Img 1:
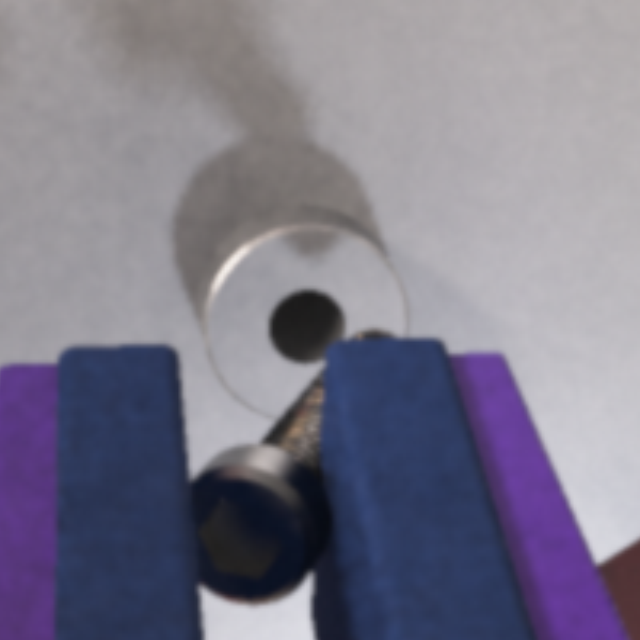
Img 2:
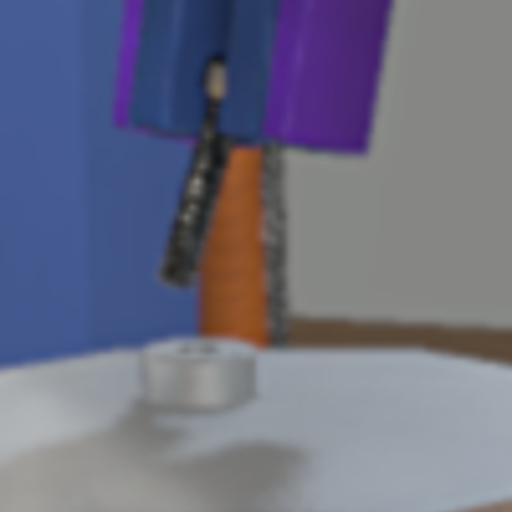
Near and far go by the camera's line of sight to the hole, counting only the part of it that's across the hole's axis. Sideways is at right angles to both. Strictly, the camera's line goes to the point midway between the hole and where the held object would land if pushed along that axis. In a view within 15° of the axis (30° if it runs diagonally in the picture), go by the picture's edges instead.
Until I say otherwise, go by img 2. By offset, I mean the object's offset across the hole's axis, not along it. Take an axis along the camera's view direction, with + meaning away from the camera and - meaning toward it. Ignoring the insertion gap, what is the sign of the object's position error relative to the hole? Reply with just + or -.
+
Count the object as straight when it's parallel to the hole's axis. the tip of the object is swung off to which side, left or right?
left
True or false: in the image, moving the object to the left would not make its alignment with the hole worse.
False
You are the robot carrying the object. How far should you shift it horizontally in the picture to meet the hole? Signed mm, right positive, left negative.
+3.2 mm
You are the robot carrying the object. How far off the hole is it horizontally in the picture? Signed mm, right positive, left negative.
-3.2 mm
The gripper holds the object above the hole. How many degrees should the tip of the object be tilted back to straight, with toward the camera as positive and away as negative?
+13.7°
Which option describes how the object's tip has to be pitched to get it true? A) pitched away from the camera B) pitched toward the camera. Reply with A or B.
B
